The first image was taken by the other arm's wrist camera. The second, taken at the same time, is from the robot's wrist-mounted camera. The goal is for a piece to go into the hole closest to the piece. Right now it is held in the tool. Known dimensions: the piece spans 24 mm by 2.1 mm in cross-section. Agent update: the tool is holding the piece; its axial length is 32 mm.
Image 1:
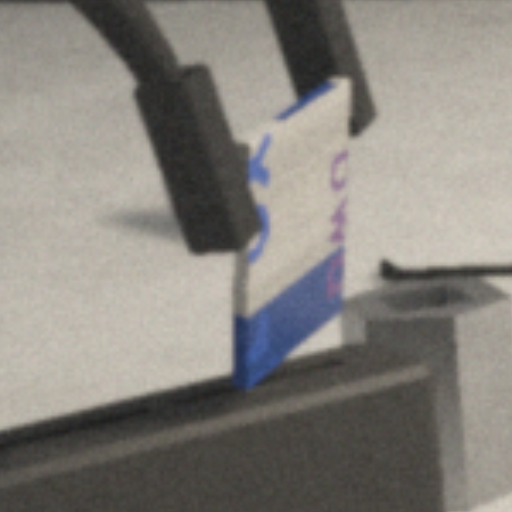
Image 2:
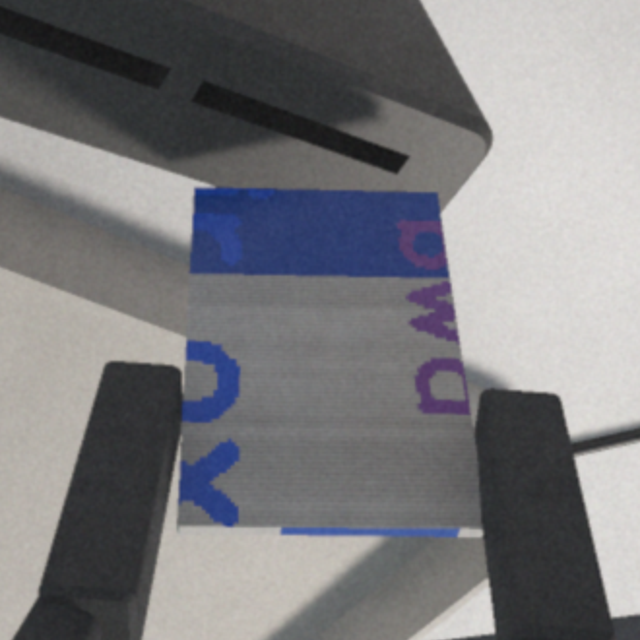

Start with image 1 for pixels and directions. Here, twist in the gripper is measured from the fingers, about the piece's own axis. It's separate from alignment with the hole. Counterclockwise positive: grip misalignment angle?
-3°
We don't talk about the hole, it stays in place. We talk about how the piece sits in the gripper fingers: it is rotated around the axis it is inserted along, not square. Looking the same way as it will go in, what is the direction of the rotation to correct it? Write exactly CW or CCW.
CCW
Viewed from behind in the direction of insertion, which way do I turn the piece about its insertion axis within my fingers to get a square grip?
Anticlockwise
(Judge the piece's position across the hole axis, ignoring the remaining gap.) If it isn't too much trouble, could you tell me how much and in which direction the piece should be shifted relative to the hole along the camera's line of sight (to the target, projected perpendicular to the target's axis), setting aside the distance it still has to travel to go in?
2.1 mm away from the camera
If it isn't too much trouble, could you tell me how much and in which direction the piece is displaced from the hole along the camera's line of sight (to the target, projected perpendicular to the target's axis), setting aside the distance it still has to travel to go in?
2.1 mm toward the camera
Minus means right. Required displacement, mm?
4.1 mm
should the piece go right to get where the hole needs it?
no
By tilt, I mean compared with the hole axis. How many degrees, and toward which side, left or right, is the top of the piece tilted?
6 degrees, right
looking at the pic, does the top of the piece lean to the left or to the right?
right
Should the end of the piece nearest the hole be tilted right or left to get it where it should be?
right
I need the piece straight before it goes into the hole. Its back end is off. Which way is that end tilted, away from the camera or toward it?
Toward the camera.
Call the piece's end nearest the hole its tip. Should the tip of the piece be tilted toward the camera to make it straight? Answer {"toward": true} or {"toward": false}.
{"toward": true}
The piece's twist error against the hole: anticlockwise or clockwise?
The twist error is anticlockwise.
